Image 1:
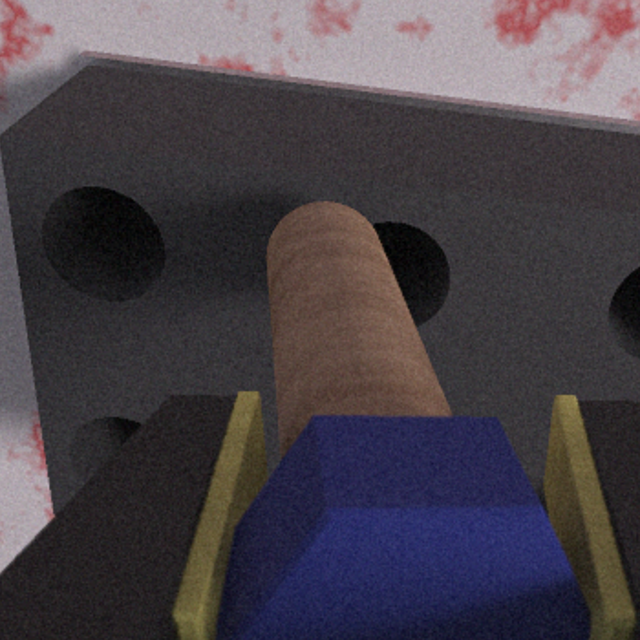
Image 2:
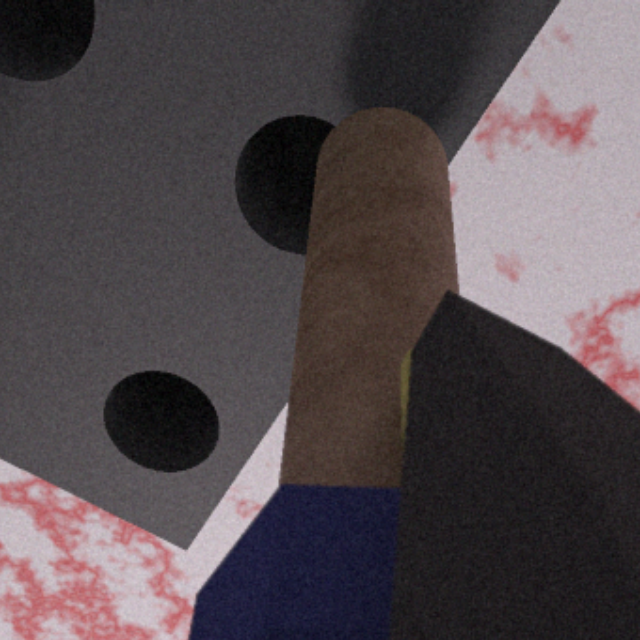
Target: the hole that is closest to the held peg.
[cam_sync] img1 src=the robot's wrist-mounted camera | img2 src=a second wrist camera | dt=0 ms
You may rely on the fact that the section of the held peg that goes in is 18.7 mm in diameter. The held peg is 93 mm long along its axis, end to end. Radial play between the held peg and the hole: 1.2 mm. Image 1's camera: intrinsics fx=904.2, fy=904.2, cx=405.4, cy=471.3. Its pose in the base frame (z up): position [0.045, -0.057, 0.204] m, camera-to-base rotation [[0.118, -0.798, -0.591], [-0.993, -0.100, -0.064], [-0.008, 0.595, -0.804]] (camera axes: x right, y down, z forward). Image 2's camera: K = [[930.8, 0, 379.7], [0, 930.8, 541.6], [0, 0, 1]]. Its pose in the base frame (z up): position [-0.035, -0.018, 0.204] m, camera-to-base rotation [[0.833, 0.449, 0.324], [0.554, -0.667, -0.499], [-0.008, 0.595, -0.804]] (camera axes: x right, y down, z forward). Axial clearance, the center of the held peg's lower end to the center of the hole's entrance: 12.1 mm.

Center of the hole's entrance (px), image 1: (391, 279)
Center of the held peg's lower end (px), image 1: (324, 259)
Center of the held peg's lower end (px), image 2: (382, 174)
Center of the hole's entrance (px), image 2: (302, 187)
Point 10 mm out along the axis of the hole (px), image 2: (297, 207)
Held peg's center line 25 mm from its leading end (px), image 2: (381, 266)
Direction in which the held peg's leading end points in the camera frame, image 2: [0.01, -0.73, 0.68]
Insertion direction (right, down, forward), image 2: [0.01, -0.59, 0.80]
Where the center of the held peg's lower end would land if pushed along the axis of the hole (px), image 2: (383, 152)
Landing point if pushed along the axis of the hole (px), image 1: (330, 231)

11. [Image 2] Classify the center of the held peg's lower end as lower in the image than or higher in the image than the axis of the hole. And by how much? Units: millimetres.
5.3 mm higher

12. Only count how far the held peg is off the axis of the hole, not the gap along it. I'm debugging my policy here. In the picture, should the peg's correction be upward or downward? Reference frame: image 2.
Downward

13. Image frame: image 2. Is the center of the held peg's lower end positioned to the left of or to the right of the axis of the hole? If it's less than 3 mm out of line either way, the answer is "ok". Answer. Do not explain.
Right

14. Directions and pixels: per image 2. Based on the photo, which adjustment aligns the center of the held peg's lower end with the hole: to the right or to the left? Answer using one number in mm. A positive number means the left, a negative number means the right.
+12.6

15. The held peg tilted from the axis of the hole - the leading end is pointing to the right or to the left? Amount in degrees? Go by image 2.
0°

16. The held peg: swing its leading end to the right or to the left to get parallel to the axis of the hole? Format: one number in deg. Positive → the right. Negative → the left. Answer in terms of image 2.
0

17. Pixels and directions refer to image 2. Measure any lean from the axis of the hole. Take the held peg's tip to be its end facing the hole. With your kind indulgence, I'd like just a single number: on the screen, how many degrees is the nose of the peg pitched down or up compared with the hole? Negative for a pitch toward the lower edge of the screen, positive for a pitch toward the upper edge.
+10°

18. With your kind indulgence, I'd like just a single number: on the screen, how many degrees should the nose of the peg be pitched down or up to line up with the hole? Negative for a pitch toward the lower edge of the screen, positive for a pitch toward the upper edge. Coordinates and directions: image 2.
-10°
